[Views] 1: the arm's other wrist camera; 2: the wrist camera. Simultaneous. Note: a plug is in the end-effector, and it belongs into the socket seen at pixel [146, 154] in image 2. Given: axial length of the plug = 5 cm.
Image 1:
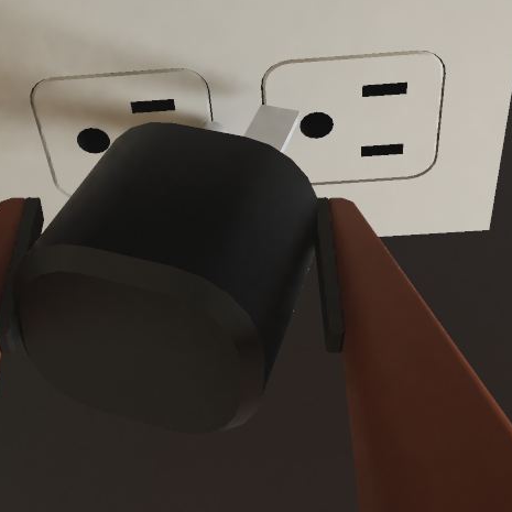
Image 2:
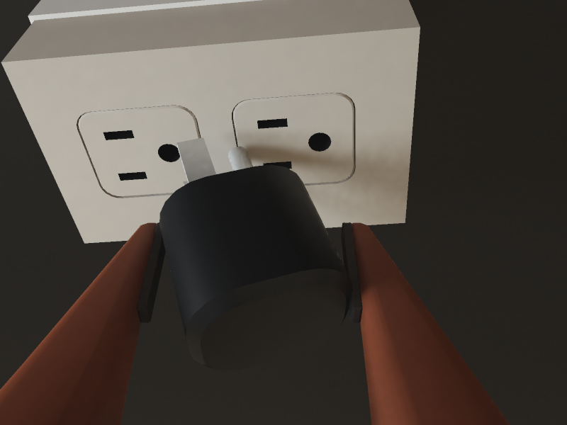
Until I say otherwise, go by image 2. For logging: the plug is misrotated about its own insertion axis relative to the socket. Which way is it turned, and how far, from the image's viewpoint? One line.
clockwise 5 degrees
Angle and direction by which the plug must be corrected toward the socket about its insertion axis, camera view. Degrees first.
5° counterclockwise
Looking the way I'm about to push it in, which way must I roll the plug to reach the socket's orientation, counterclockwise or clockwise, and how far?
Counterclockwise, 5°.
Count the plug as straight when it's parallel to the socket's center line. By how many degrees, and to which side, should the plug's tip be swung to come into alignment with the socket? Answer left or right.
19 degrees, right
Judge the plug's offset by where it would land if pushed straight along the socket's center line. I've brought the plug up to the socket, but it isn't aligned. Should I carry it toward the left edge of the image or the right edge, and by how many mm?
The left edge, 16.1 mm
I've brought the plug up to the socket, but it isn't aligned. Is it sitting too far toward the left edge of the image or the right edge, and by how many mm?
The right edge, 16.1 mm
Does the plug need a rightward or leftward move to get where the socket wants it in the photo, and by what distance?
Leftward, 16.1 mm
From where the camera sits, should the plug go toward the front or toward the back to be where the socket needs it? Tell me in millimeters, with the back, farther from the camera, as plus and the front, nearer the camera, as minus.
+6.2 mm
